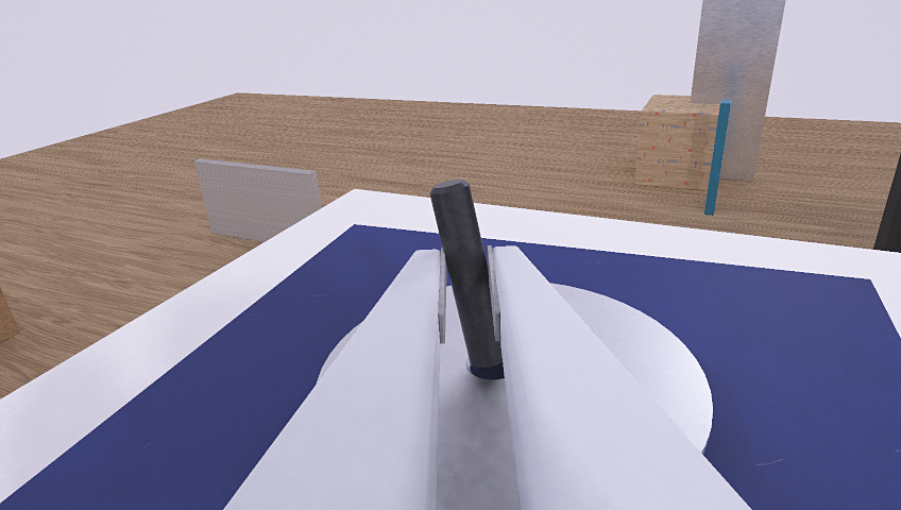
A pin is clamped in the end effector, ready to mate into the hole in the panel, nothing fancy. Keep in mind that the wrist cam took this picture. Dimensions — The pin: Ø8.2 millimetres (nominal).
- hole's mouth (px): x=492, y=362
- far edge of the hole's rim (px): x=492, y=349
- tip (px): x=489, y=362
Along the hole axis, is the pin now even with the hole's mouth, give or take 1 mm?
yes
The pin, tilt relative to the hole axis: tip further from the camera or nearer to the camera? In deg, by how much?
9 degrees nearer
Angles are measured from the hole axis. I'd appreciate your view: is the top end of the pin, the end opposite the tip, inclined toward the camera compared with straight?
No
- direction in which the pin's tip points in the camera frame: [0.22, 0.93, 0.28]
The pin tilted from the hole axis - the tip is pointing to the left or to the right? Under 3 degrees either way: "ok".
right
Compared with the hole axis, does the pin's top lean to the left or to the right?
left
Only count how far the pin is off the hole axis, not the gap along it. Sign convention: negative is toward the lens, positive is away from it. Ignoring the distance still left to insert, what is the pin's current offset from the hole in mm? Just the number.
-0.9
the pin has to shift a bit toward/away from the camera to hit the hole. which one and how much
away, 0.9 mm
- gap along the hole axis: 0.9 mm
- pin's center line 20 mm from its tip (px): x=469, y=277
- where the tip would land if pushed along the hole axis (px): x=489, y=365
